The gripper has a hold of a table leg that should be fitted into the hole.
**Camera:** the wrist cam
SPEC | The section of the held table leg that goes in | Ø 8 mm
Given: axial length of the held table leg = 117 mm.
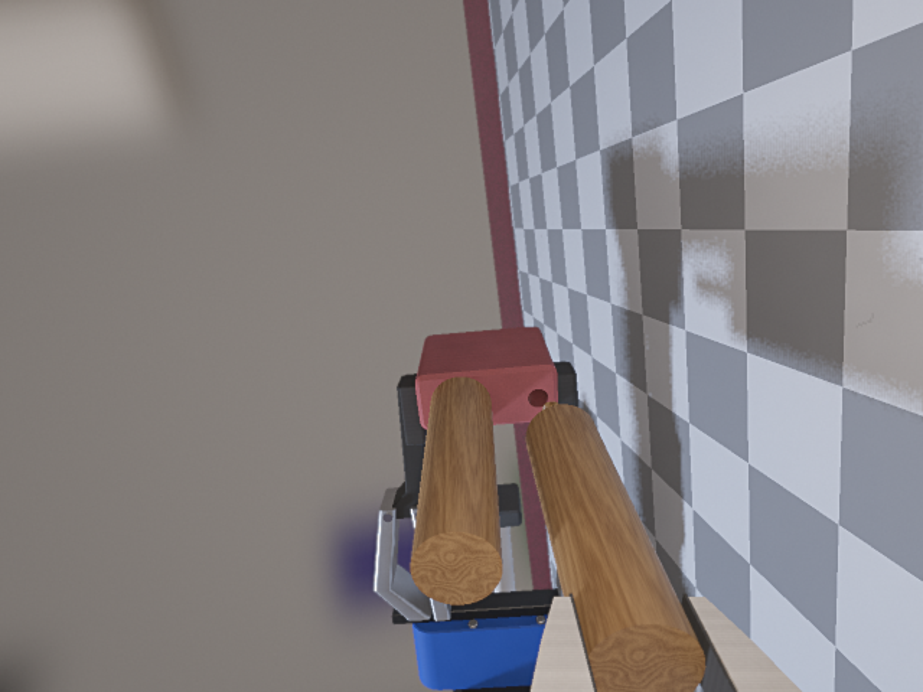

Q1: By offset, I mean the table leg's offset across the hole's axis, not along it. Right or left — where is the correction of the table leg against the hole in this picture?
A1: Left
